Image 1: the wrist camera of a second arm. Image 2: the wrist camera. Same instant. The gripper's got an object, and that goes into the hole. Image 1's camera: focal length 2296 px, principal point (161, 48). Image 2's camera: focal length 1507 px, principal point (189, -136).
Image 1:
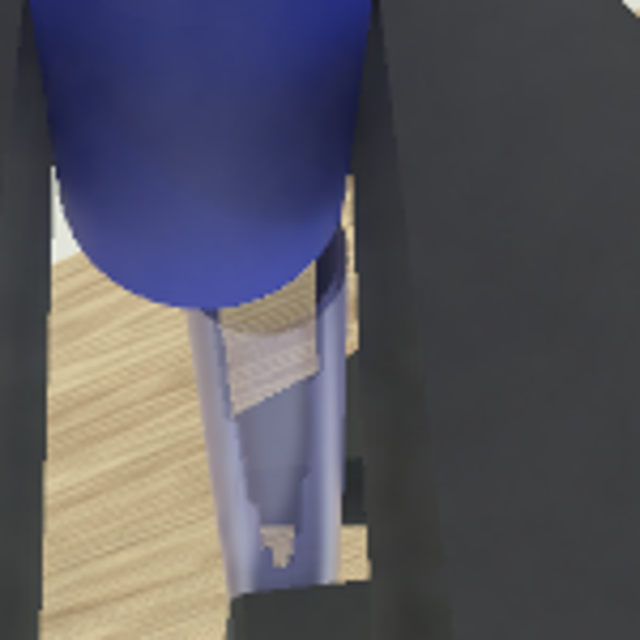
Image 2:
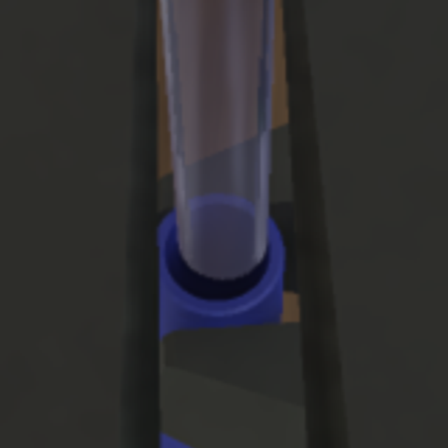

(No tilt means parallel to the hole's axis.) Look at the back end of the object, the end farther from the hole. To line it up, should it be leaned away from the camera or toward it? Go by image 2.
Away
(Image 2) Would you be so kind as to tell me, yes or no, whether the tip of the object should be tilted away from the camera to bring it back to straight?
No
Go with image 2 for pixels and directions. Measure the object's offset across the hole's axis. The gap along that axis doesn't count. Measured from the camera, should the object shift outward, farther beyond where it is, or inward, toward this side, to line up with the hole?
Outward
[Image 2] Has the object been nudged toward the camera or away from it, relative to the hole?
Toward it
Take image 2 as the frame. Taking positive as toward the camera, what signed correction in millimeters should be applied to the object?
-3 mm
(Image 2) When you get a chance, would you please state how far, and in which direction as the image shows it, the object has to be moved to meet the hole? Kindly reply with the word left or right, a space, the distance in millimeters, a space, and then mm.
left 1 mm
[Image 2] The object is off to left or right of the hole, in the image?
Right
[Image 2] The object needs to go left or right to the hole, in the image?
Left
